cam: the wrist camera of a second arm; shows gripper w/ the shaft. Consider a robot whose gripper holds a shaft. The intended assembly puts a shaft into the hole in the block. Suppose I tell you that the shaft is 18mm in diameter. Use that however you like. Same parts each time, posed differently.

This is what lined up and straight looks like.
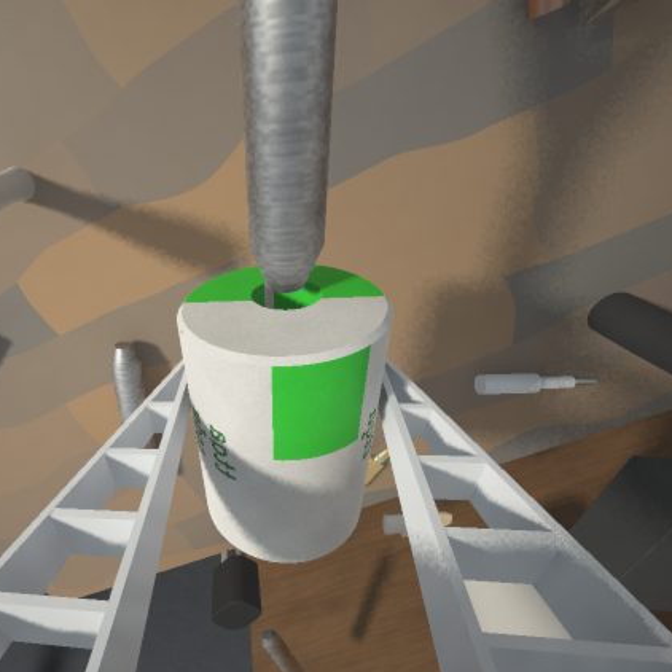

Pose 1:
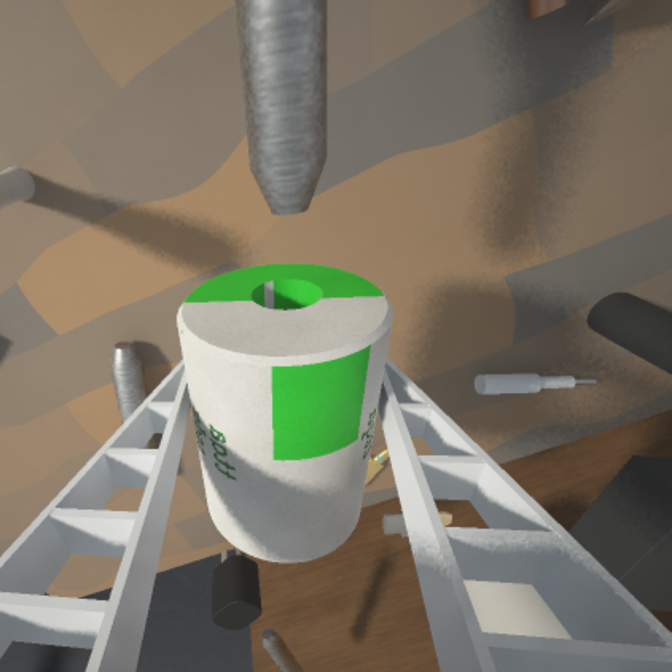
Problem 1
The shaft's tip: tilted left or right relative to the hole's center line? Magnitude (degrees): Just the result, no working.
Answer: right, 3 deg
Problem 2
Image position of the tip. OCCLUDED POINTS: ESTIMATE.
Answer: [289, 210]

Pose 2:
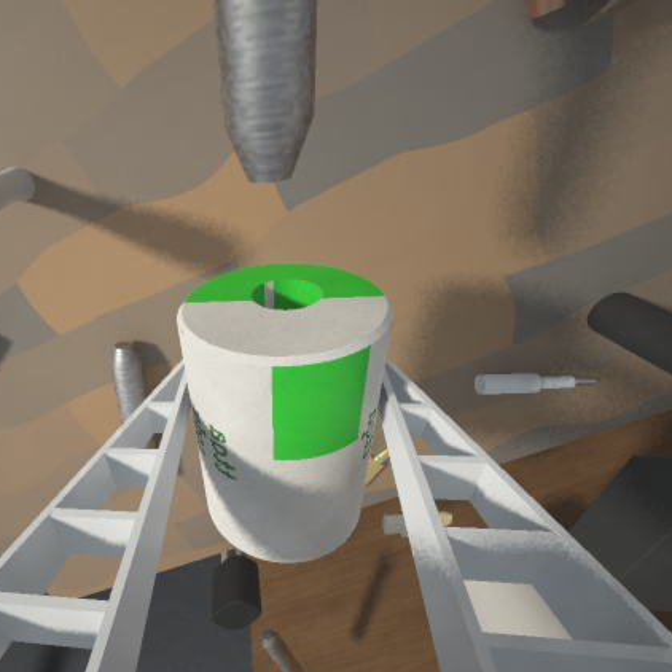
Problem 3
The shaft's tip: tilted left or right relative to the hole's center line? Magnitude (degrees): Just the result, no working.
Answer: right, 1 deg
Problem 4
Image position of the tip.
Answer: [269, 178]

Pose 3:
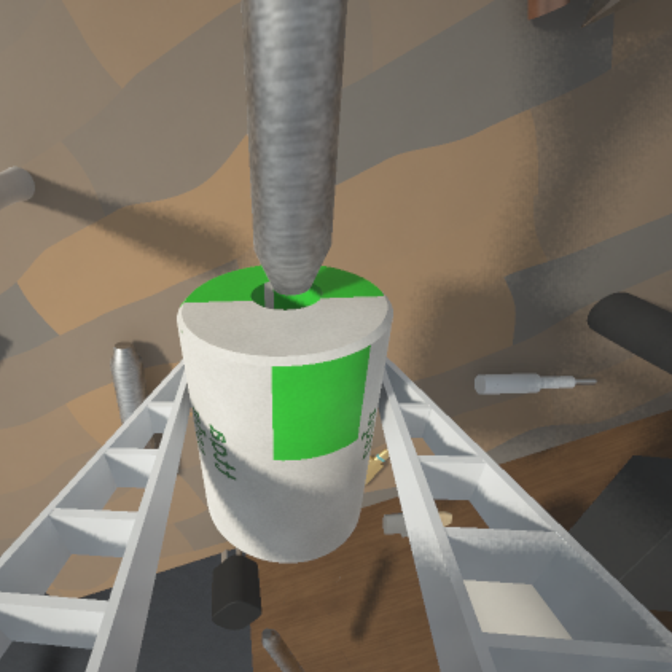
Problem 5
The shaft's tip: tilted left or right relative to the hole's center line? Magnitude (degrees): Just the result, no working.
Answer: 0 deg
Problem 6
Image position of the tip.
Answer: [291, 286]

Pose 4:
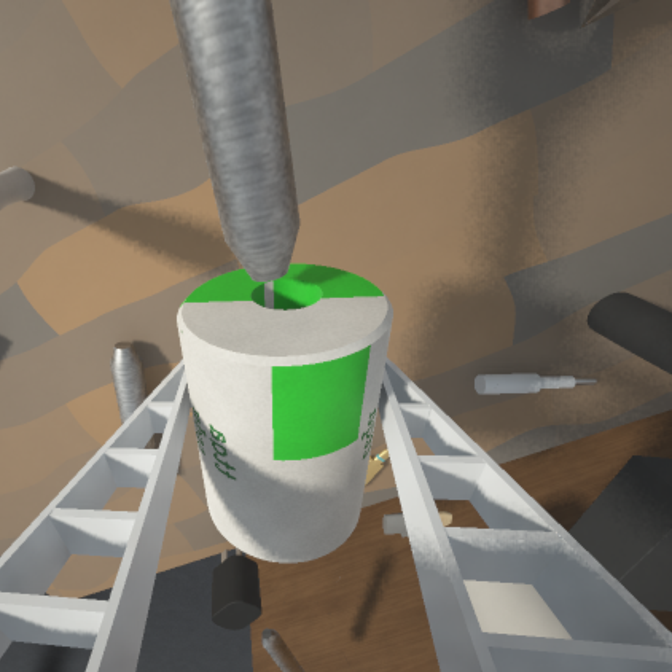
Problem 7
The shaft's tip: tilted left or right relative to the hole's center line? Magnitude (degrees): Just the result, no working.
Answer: right, 8 deg
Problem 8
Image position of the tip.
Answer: [269, 273]

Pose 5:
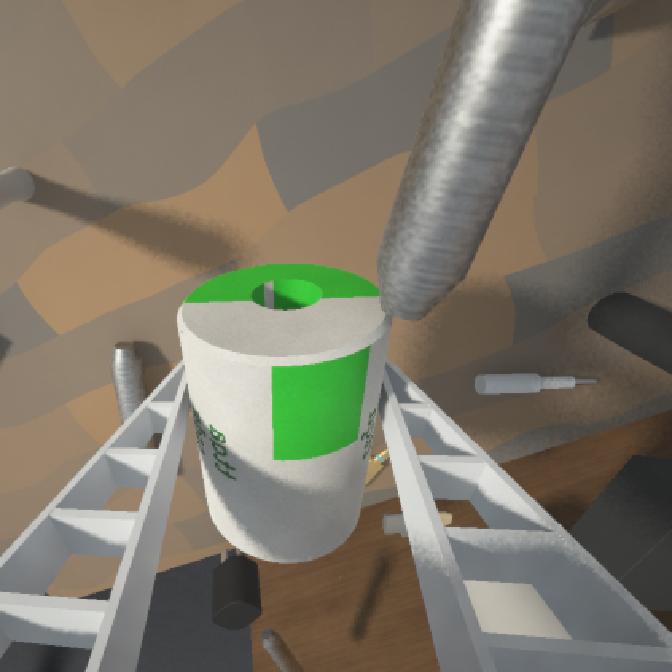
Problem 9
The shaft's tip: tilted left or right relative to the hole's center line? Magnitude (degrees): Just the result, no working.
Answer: left, 11 deg
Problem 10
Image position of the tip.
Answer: [401, 311]

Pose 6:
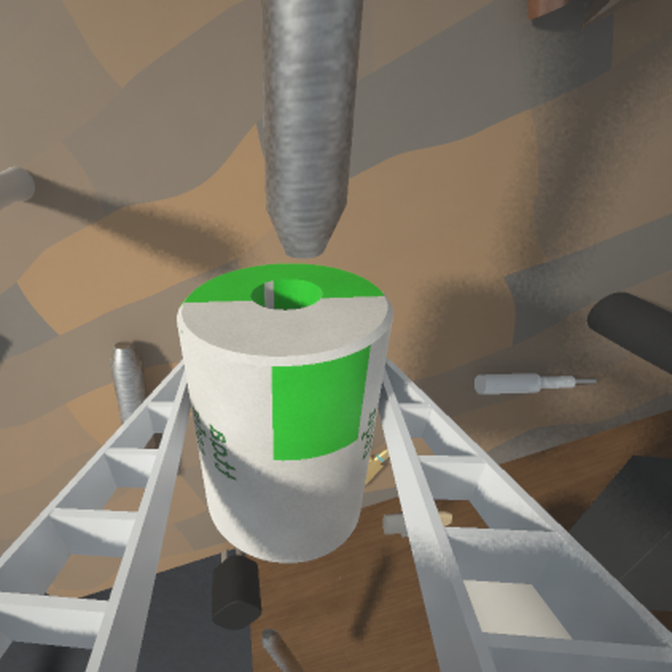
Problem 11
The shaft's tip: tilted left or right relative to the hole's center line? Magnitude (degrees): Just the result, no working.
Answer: 0 deg
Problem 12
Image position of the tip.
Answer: [304, 251]
